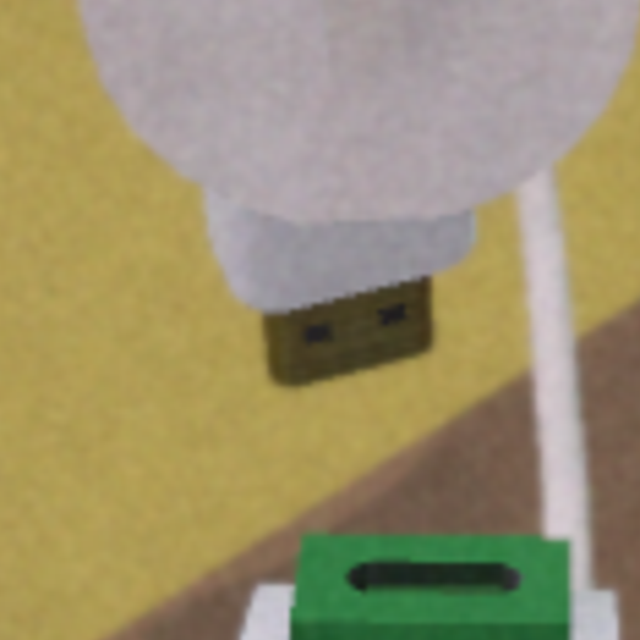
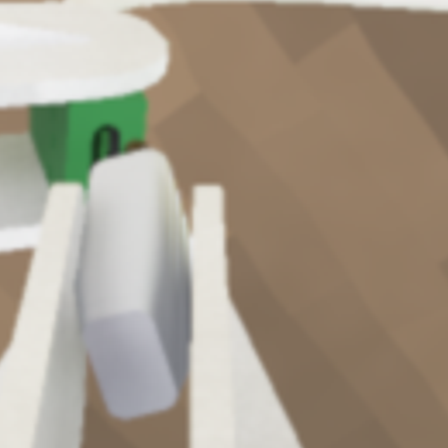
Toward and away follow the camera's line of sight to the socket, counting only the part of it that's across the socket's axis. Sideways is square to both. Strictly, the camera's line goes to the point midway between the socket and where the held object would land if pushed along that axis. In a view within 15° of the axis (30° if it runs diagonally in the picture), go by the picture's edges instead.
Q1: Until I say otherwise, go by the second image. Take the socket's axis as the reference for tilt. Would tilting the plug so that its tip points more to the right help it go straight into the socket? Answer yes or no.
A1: no
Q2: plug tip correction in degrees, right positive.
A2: -12.2
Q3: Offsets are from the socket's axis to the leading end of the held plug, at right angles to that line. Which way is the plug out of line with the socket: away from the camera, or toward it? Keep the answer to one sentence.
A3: It is out of line toward the camera.
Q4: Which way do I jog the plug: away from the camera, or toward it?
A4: away
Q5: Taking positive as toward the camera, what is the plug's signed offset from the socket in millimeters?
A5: +3 mm
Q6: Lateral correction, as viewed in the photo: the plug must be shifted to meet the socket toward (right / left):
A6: Left
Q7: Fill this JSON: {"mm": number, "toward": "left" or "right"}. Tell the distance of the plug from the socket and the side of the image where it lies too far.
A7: {"mm": 3, "toward": "right"}
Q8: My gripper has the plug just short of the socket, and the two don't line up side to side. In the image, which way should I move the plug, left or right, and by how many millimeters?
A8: Left, 3 mm
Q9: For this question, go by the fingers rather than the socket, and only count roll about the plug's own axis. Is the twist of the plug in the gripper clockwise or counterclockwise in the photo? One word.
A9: counterclockwise
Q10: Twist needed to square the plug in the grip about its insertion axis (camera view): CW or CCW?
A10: CW
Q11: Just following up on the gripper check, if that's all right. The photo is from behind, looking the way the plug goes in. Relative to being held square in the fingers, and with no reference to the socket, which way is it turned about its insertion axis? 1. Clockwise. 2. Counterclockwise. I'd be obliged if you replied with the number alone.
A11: 2
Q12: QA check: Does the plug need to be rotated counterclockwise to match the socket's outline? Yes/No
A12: No
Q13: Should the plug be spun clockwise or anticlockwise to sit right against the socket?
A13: clockwise
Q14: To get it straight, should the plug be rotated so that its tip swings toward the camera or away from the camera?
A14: Toward the camera
